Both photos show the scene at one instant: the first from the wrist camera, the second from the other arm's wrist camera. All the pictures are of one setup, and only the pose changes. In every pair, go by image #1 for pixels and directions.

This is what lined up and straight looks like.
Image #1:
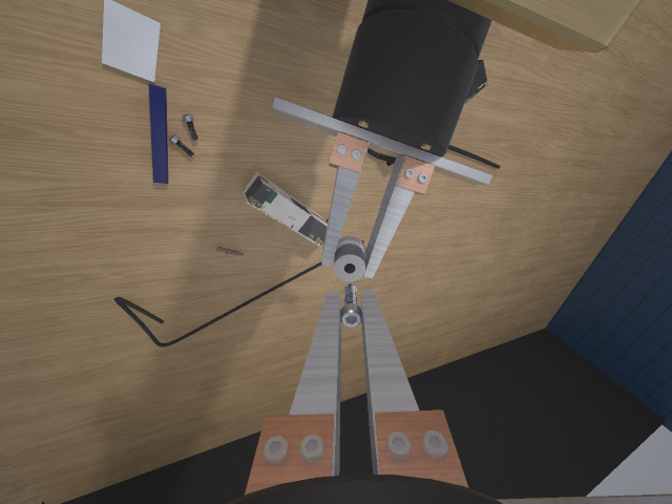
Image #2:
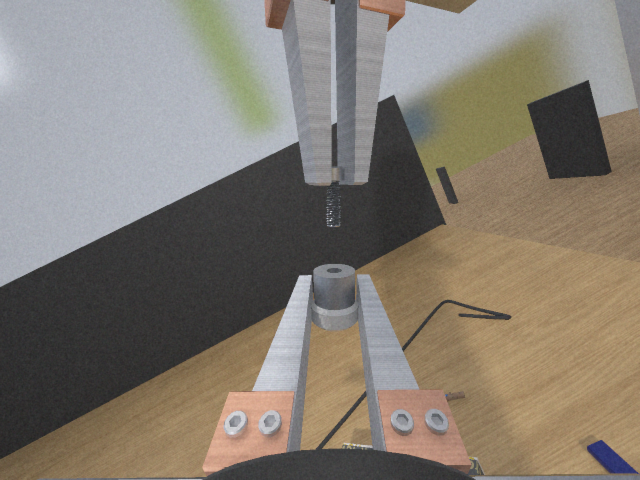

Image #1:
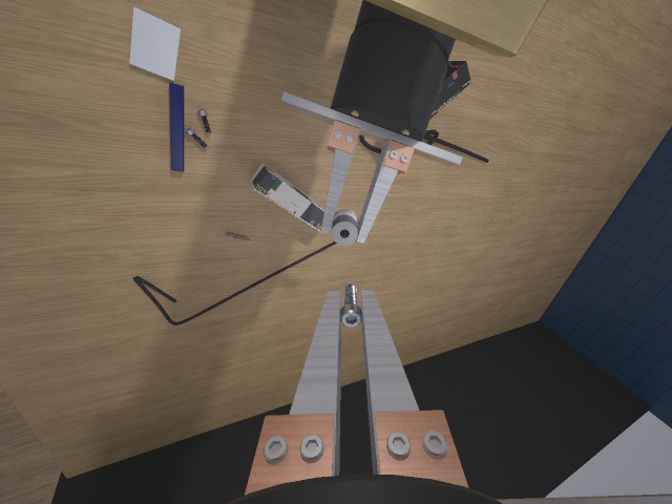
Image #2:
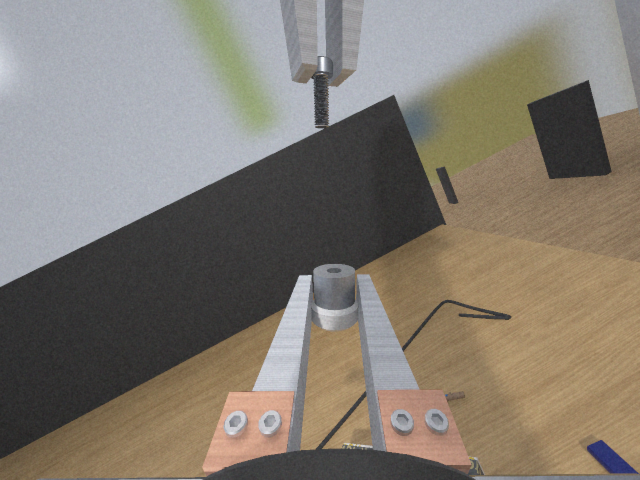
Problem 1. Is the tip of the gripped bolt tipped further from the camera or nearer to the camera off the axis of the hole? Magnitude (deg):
0°

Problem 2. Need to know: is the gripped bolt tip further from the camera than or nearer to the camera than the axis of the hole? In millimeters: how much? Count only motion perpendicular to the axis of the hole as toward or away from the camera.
4.7 mm further

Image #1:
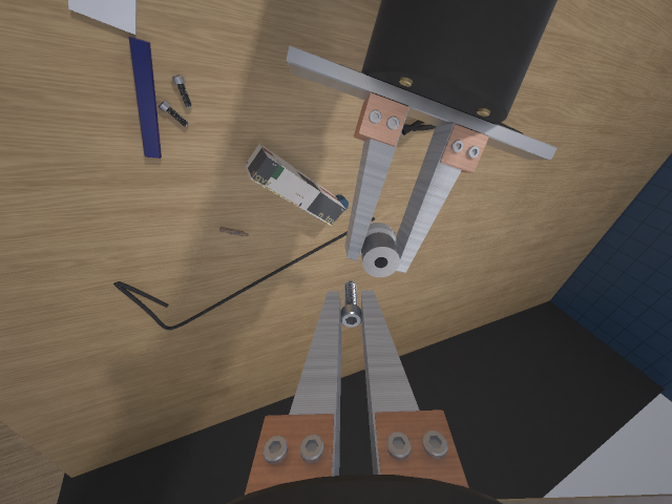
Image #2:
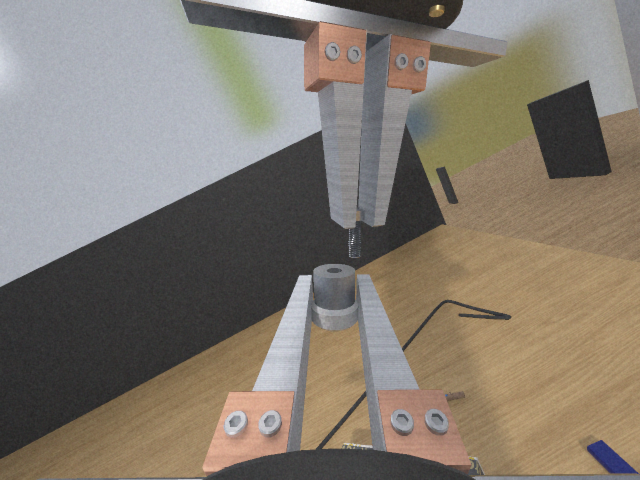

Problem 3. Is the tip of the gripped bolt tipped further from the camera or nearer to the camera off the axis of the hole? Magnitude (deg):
0°

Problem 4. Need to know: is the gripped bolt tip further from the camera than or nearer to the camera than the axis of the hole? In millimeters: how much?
11.2 mm further

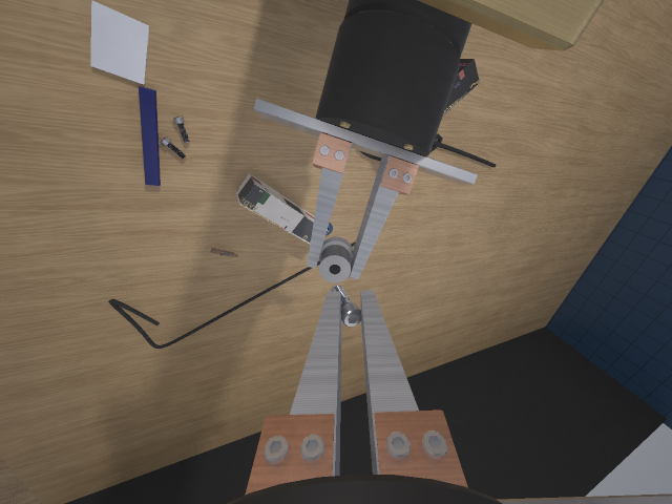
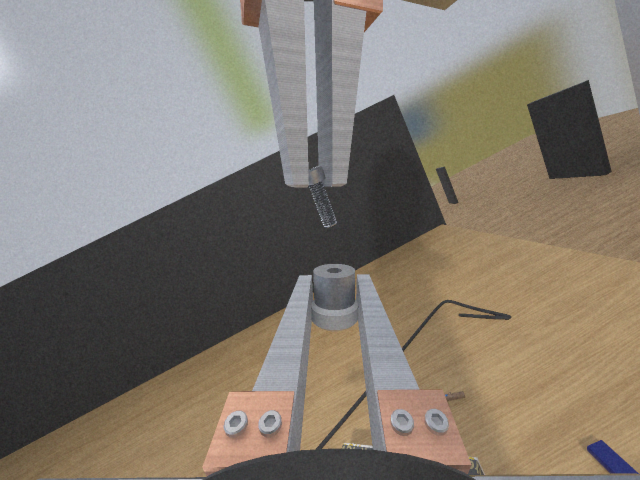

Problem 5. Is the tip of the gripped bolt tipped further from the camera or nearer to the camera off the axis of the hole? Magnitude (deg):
2° further

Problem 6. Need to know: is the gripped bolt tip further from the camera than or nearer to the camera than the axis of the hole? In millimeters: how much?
0.3 mm nearer
